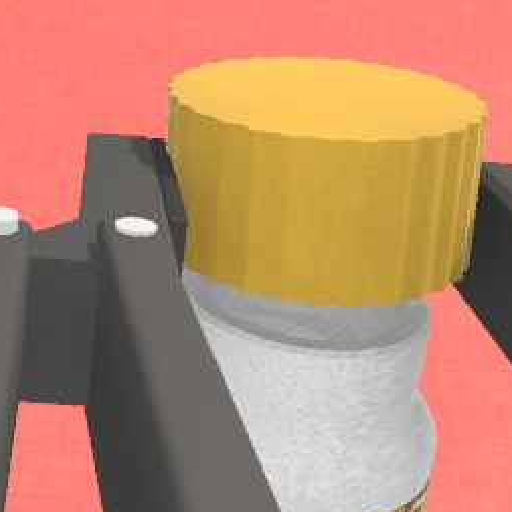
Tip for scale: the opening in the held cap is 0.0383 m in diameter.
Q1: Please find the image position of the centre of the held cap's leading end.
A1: [311, 243]
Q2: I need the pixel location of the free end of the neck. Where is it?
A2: [302, 287]
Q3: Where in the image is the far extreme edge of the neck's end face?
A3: [310, 238]
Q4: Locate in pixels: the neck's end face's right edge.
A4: [427, 310]
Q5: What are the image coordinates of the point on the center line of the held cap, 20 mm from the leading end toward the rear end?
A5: [322, 108]
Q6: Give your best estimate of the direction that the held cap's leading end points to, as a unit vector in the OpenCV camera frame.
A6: [-0.02, 0.96, 0.29]
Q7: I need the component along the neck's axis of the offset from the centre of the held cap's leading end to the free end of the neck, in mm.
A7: 10.1 mm
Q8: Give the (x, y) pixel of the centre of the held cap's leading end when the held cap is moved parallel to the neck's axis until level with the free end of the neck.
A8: [301, 305]
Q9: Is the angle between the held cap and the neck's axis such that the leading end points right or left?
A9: right
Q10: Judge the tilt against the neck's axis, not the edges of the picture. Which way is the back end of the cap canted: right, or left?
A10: It's canted left.
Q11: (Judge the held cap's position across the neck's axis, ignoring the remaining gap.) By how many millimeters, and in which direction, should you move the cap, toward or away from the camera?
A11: 5.9 mm away from the camera
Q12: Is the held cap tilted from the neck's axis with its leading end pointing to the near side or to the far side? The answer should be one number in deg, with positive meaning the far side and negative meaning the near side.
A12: -2.9
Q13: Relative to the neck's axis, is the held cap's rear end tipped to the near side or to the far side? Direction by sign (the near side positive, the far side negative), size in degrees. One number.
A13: -2.9
